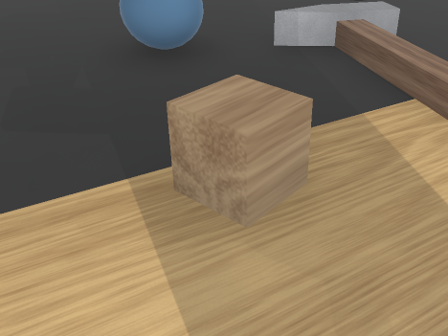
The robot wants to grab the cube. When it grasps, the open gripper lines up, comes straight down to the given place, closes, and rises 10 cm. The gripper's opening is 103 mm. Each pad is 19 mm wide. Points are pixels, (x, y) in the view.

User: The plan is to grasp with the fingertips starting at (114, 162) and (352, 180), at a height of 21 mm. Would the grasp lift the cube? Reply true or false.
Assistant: false
